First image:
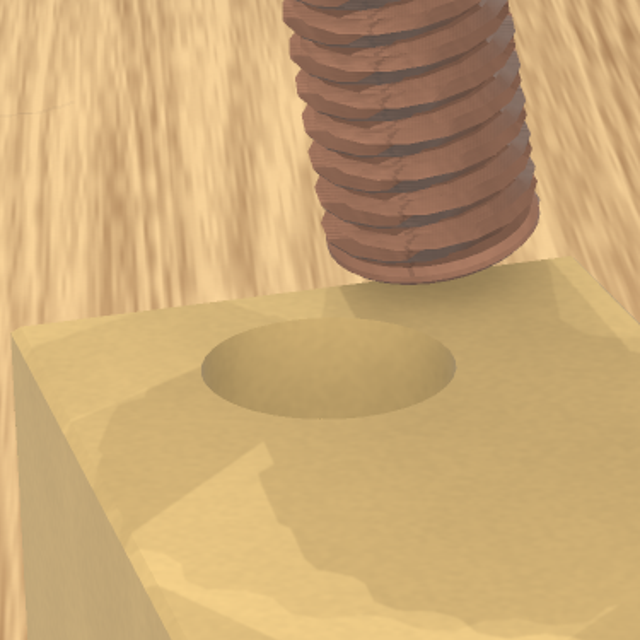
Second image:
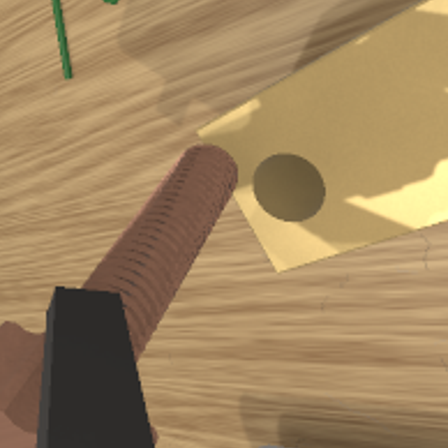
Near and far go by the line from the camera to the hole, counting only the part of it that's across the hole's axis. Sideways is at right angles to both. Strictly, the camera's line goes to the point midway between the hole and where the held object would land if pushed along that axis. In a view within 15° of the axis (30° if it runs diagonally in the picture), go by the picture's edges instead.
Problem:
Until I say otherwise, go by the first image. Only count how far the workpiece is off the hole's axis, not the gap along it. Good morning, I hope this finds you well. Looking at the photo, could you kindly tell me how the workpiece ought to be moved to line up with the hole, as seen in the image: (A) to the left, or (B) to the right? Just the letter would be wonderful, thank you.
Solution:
A

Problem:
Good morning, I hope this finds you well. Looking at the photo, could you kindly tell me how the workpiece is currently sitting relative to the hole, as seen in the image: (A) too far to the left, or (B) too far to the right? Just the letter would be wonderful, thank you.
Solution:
B

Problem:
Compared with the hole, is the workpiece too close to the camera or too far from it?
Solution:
Too far

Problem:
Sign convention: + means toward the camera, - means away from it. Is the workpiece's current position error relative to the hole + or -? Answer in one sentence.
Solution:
The error is -.

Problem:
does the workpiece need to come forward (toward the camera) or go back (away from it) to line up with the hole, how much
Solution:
forward, 17.8 mm

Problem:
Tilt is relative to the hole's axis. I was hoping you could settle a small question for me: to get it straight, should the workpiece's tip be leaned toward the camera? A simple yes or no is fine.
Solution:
Yes

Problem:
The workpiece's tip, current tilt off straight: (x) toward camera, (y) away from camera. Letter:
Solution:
y

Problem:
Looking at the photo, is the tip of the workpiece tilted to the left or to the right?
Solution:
To the right.
